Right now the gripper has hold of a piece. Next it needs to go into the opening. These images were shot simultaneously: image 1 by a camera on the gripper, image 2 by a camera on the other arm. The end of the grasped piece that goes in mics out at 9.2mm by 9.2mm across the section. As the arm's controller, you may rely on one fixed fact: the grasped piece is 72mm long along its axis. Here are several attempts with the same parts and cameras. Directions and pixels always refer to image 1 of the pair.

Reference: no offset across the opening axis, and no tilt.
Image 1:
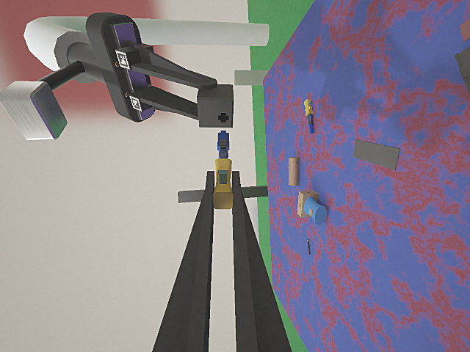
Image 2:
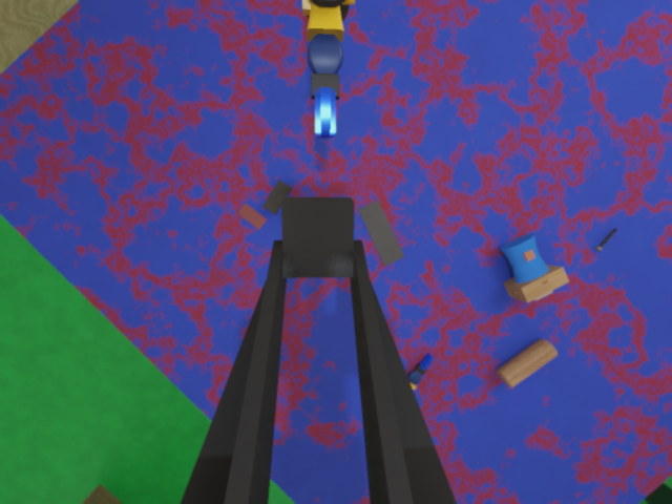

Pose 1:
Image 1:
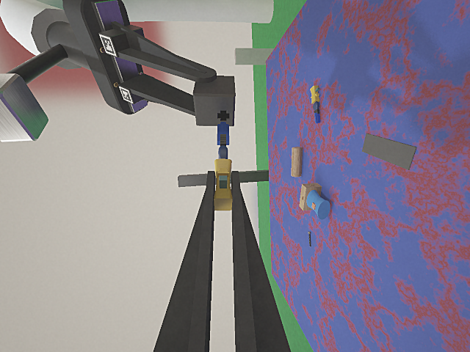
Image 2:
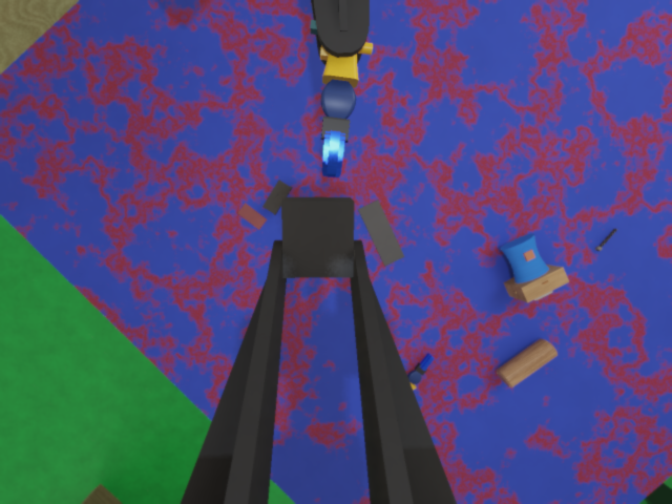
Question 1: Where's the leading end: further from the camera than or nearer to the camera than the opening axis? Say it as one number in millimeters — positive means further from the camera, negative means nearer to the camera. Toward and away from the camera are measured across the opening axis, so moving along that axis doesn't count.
2.7

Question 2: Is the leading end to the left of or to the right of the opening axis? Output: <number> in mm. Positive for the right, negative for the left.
-0.3

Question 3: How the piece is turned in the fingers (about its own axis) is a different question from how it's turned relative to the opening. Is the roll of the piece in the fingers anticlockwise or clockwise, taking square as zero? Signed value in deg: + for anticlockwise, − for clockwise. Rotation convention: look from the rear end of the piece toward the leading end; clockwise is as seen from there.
0.0

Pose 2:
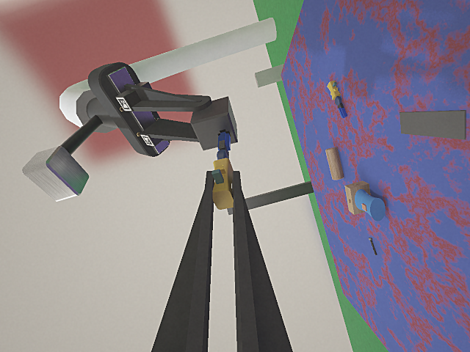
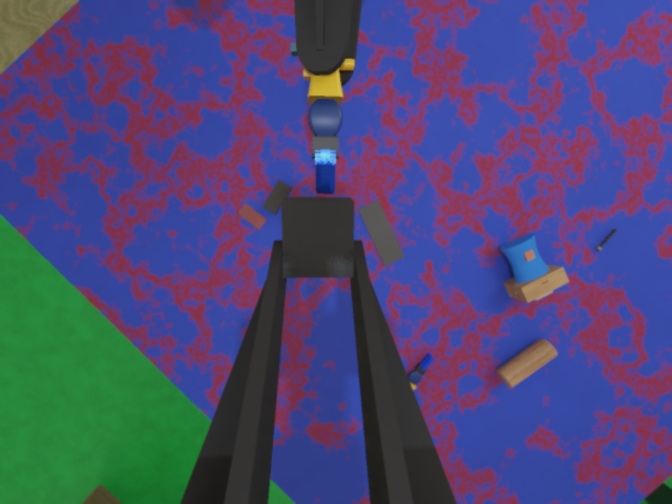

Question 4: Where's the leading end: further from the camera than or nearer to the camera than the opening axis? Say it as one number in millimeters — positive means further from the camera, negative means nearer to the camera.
0.0

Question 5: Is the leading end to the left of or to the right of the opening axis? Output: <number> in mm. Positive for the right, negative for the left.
0.1

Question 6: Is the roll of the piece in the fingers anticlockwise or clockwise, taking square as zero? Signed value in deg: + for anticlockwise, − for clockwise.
17.4

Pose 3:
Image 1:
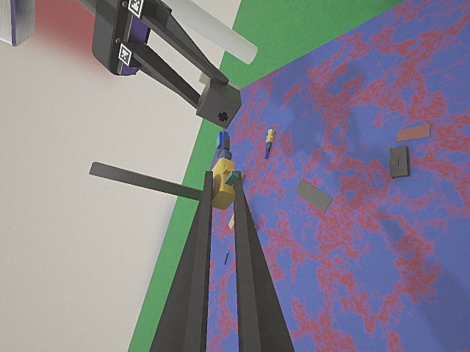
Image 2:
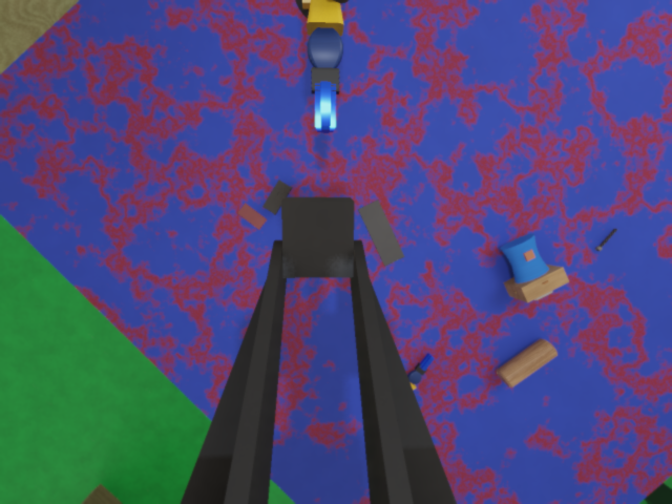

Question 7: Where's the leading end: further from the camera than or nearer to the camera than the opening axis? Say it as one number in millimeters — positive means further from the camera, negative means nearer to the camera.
0.0

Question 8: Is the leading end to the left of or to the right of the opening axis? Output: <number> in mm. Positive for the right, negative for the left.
0.0

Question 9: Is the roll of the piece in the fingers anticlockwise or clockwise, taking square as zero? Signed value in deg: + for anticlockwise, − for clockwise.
-28.2

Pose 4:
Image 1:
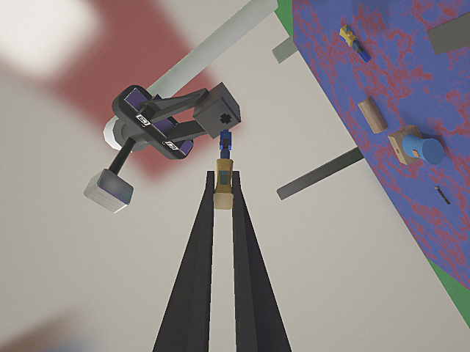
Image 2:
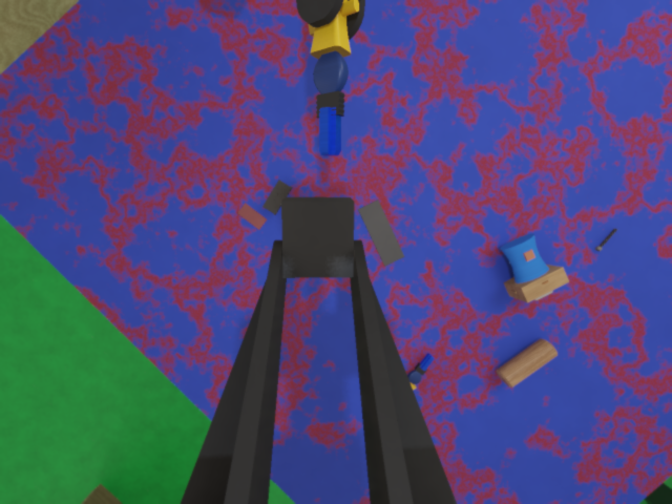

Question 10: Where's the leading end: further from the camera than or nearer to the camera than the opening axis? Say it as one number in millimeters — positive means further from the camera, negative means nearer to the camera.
2.7

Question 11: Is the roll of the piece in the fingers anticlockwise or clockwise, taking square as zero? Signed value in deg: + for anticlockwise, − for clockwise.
-0.7
